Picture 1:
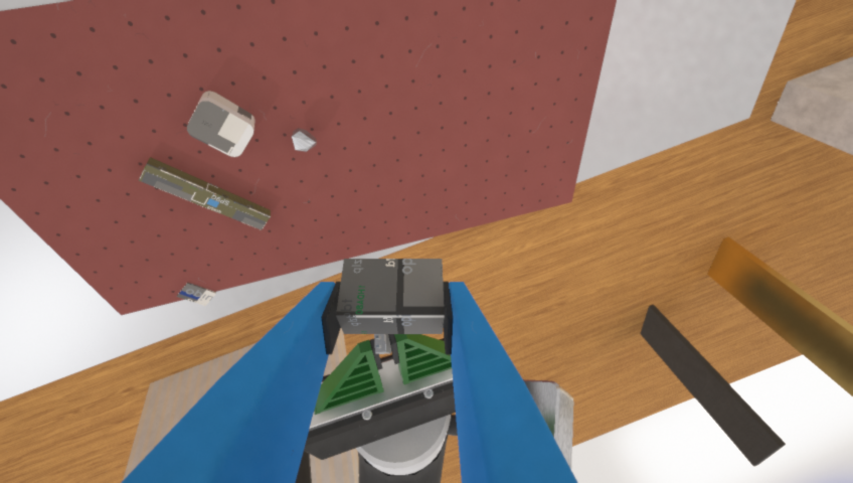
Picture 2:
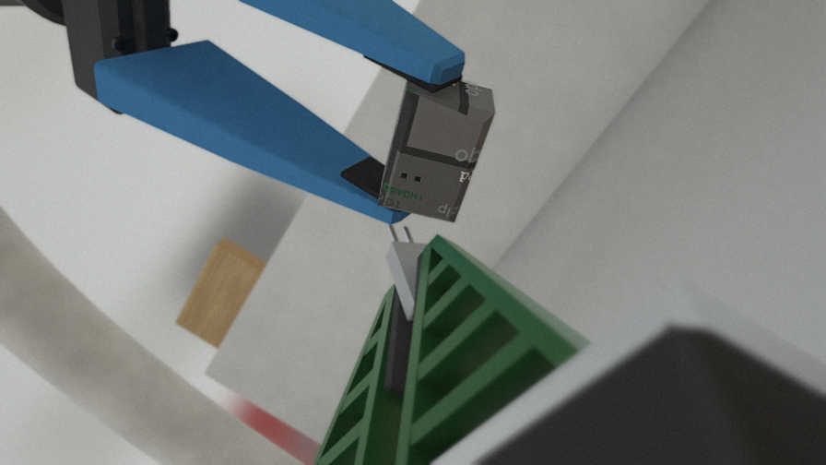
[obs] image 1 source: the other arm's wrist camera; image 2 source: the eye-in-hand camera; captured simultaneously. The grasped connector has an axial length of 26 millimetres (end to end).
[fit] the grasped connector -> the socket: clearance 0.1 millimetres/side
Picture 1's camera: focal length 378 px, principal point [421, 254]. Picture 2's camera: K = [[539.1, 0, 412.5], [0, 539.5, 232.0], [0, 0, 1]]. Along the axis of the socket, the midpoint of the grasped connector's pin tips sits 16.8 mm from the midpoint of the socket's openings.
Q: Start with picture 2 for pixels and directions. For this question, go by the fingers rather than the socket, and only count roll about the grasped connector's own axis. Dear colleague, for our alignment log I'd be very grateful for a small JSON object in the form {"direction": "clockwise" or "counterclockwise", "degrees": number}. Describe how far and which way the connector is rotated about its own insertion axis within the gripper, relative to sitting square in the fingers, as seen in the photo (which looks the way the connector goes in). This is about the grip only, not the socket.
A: {"direction": "counterclockwise", "degrees": 13}

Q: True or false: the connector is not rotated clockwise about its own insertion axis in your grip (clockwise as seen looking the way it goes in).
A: True

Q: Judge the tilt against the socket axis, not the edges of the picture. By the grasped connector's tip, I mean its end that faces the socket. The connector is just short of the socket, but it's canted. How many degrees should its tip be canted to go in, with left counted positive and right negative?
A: -19°

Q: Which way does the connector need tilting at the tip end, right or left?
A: Right

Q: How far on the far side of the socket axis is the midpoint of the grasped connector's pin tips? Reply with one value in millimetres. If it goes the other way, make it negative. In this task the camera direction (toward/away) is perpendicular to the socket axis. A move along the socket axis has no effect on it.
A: 3

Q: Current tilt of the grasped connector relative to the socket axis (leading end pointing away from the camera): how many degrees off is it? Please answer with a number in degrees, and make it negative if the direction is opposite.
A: -1
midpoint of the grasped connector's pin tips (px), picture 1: [377, 341]
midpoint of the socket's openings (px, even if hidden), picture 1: [381, 319]
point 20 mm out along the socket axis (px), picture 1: [385, 340]
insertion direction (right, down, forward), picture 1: [0.00, -0.57, -0.82]
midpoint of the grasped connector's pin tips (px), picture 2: [397, 227]
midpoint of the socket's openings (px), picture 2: [411, 177]
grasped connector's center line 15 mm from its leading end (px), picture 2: [415, 273]
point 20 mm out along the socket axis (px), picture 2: [405, 228]
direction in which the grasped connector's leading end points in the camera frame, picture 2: [-0.27, -0.63, 0.73]
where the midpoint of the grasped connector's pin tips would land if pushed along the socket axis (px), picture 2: [402, 185]
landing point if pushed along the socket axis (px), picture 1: [372, 323]
